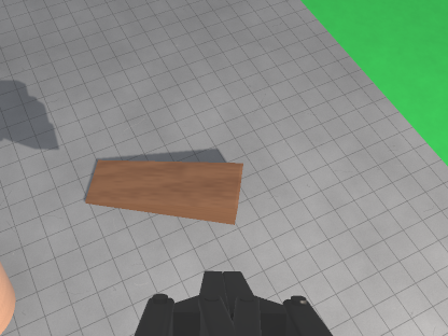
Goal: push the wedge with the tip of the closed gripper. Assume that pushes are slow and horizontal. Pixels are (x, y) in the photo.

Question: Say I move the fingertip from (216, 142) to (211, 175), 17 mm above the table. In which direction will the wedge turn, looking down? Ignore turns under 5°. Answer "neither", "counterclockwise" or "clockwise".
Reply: clockwise
